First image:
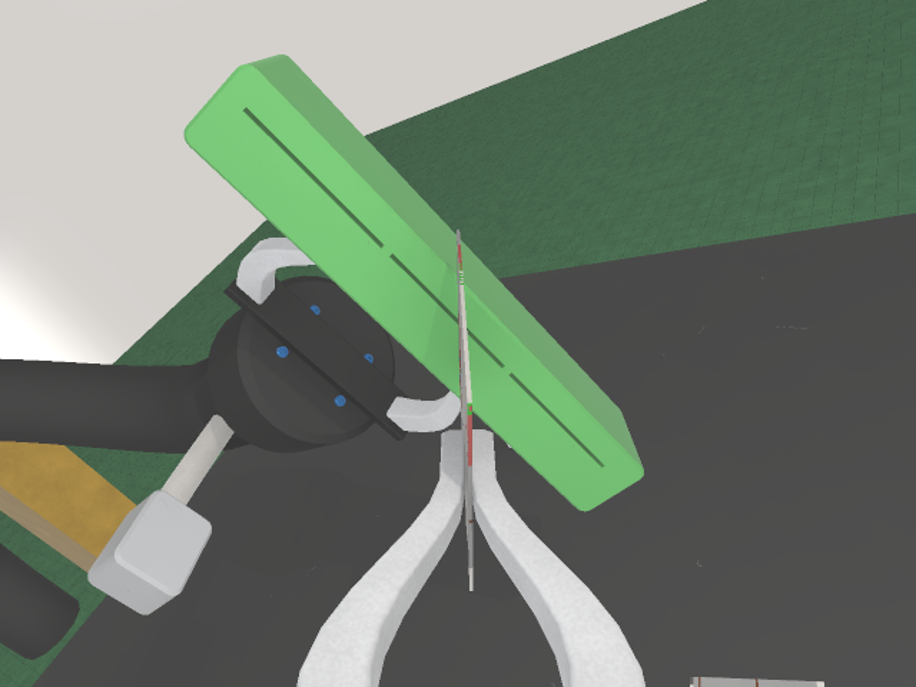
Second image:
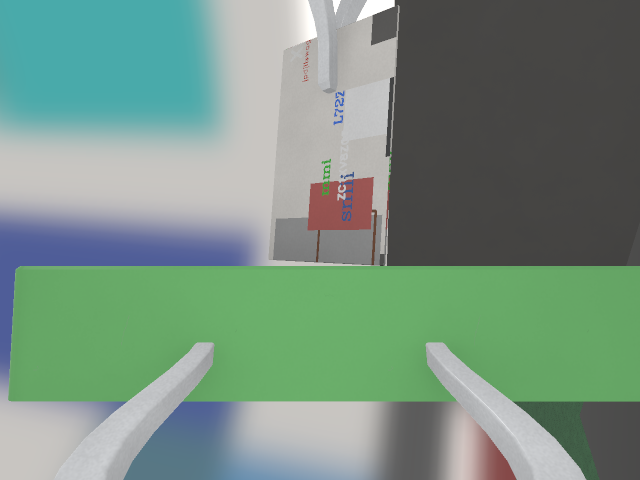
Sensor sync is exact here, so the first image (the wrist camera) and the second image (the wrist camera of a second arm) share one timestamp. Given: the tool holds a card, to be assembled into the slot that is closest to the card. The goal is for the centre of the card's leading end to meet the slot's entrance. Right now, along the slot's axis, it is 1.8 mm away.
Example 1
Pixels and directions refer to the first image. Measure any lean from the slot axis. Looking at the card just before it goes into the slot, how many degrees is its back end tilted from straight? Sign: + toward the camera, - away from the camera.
-3.4°
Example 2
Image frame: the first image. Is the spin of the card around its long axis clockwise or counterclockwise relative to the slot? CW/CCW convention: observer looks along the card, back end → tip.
Clockwise
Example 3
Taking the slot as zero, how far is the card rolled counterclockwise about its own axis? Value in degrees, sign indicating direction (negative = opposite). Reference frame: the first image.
-41.1
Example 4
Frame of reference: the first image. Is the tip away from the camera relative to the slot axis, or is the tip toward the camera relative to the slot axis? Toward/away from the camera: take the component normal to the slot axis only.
Toward
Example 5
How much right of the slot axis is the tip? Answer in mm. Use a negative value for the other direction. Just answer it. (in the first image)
3
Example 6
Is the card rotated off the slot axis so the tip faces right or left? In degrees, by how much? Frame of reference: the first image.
Left, 1.8°
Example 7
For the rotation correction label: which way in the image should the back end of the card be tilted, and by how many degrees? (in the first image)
Left, 1.8°
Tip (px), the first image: (459, 308)
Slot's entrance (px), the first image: (449, 313)
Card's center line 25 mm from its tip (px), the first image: (461, 350)
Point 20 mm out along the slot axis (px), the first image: (448, 342)
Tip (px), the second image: (320, 262)
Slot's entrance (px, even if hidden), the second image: (320, 267)
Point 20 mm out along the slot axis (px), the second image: (320, 210)
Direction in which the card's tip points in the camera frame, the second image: [-0.07, 1.00, -0.07]
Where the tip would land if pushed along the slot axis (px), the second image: (320, 267)
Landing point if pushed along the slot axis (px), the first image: (459, 306)
